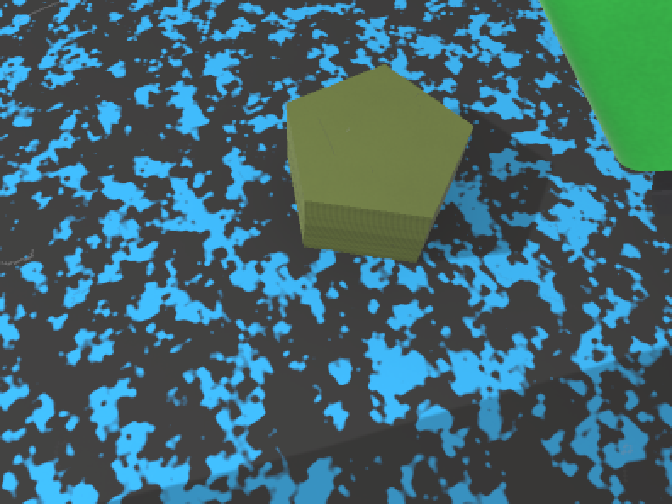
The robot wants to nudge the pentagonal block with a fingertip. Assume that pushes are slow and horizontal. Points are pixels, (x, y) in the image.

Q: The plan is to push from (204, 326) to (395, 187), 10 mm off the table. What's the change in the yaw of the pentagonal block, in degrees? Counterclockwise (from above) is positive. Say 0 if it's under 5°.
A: 11

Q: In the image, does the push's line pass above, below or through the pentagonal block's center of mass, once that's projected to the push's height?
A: Below it

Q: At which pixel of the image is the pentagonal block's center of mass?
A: (371, 165)
